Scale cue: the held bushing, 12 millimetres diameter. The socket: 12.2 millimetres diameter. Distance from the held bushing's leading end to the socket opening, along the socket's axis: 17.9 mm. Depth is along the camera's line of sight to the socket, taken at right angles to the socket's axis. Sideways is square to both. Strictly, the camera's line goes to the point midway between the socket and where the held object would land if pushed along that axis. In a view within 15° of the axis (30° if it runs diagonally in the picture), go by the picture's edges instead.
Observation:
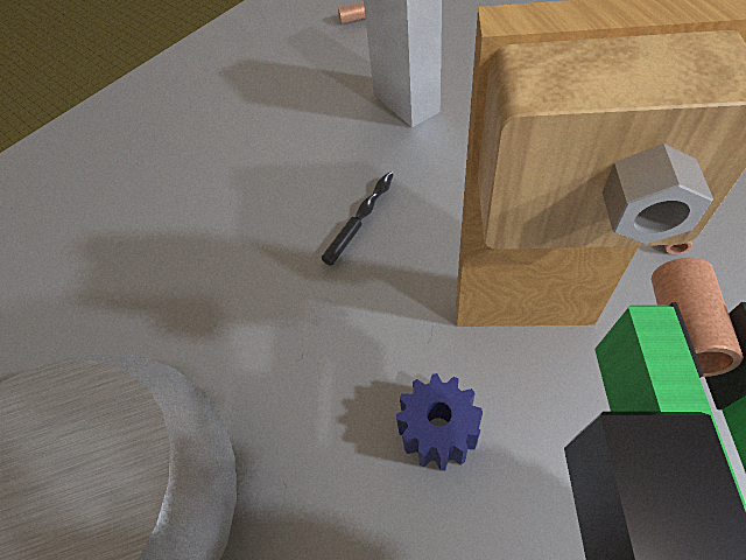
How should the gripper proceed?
Tilt the held bushing's rear end 2° right and 7° to the far side, pivoting on its leading end. Shift the held bushing 2.0 mm to the far side. Then push it straight in.
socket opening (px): (661, 217)
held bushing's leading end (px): (681, 275)
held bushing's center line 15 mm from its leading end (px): (698, 332)
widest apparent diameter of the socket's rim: 58 px
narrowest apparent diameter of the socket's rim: 29 px
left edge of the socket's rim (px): (634, 225)
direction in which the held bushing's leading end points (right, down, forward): [0.14, -0.78, 0.60]
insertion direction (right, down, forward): [0.04, -0.84, 0.54]
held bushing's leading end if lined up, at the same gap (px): (682, 279)
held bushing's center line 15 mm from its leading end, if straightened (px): (702, 336)
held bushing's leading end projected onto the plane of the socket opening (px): (659, 212)
